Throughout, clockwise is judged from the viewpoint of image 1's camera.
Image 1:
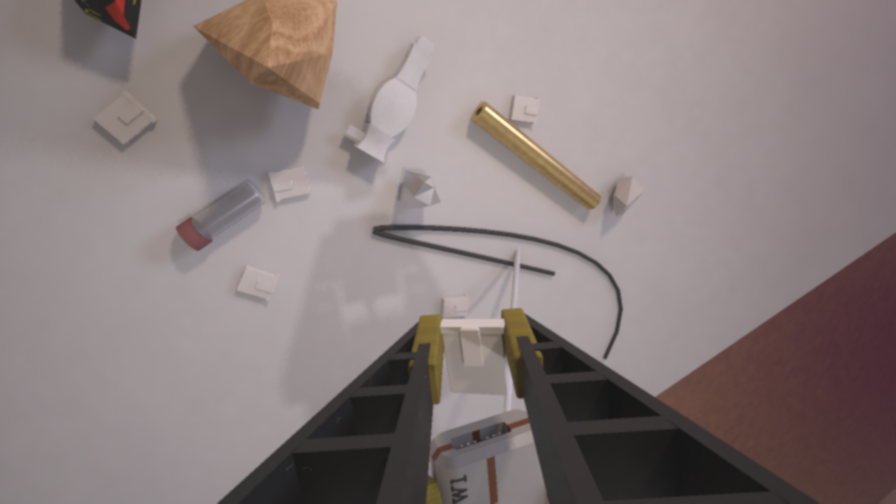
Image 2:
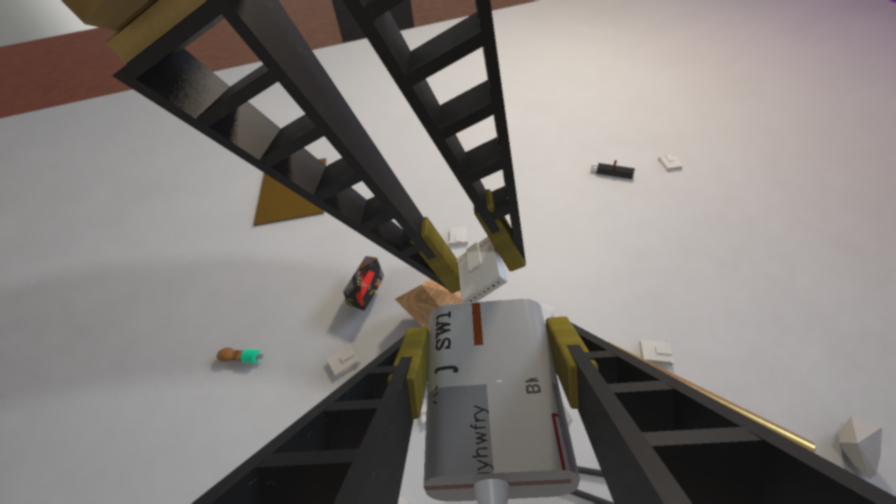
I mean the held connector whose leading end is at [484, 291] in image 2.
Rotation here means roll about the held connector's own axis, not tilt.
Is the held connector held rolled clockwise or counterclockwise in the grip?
Clockwise

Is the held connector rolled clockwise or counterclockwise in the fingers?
Clockwise
